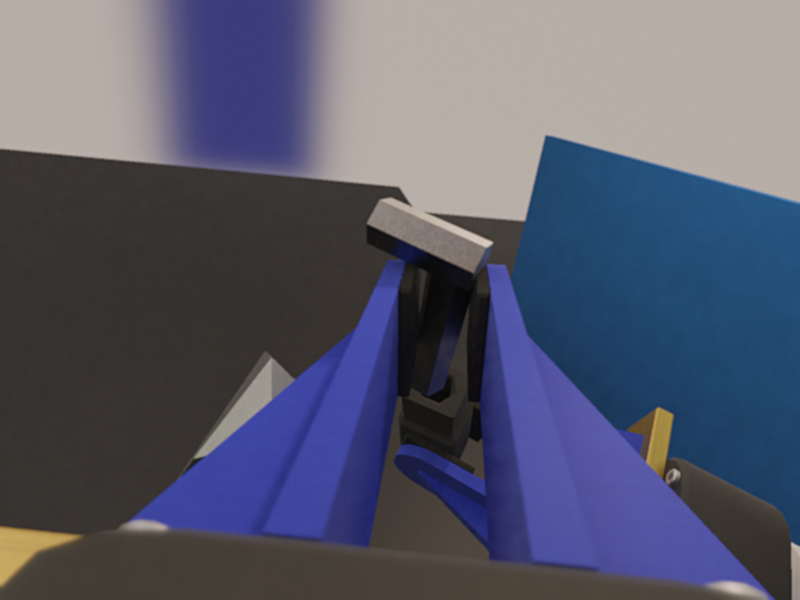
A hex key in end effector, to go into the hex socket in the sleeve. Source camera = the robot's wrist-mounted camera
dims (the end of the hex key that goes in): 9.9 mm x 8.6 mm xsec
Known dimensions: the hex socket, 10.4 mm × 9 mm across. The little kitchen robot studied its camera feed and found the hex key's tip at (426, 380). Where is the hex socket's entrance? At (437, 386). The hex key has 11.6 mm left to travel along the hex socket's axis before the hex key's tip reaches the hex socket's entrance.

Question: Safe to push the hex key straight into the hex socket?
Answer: No. Tilt the hex key's back end 6.5° left and 3.0° to the far side, pivoting on its tip. Twist it 2.5° counterclockwise, as seen from its back end. Move the hex key 3 mm right and 5 mm to the far side. Then slide it straight in.
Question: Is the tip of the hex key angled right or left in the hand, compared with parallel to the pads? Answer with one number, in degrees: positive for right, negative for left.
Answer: -6.6
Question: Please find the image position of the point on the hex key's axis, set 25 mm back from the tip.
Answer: (439, 324)
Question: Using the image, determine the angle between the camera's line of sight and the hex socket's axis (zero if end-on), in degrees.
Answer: 31.3
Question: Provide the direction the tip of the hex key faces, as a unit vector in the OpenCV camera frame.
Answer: [-0.07, 0.61, 0.79]
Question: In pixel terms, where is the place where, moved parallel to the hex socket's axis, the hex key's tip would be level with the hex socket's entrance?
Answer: (425, 402)
